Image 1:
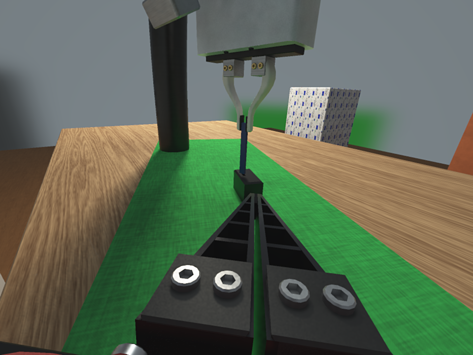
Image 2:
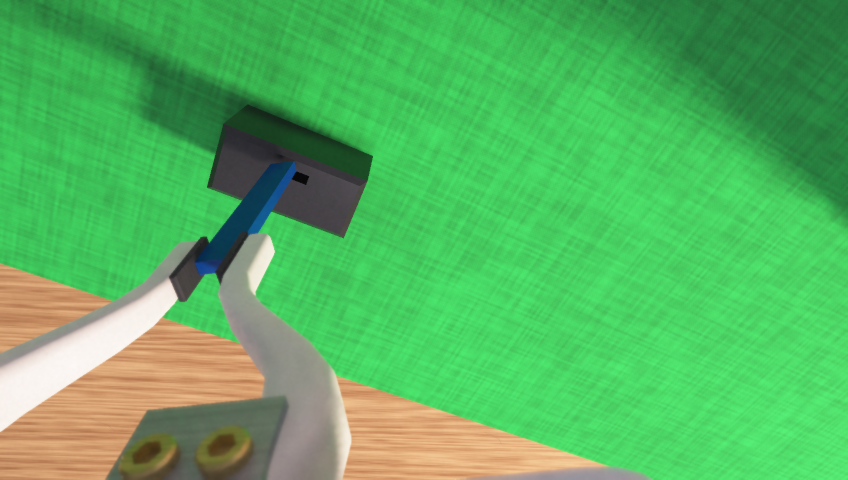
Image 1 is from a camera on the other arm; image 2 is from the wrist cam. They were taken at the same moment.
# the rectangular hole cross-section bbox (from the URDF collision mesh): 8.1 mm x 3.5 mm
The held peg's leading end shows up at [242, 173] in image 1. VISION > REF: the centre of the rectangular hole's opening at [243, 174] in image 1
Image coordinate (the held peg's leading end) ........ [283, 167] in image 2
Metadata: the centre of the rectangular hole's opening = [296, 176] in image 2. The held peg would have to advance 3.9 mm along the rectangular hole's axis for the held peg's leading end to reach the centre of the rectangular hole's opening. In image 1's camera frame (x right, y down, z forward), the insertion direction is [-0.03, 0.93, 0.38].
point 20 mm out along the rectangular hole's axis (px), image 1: [244, 160]
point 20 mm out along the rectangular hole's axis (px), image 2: [282, 199]
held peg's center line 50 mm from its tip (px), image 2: [234, 237]
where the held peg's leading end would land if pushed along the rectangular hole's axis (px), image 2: [286, 163]
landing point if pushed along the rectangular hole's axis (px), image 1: [242, 176]
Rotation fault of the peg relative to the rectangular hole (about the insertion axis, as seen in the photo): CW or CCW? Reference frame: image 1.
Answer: CCW
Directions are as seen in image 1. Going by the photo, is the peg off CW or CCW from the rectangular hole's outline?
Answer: It's off 31° CCW.
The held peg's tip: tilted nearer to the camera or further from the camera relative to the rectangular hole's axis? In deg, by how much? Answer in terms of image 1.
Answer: 0°
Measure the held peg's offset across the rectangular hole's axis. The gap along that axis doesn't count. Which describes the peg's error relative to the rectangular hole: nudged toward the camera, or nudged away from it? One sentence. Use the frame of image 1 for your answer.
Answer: It's nudged toward the camera.
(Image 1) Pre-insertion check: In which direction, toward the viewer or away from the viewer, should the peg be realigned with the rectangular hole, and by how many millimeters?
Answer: Away from the viewer, 5.2 mm
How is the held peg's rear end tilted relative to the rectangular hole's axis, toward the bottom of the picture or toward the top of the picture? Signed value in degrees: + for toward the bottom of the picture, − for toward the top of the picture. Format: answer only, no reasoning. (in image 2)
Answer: 0
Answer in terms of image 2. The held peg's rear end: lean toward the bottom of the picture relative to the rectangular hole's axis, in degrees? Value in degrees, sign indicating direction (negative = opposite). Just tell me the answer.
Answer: 0
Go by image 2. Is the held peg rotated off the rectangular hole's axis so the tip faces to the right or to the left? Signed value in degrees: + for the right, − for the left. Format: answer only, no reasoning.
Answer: 0
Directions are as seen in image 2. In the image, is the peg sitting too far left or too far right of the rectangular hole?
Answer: Left
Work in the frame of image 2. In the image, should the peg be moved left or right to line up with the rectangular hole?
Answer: Right
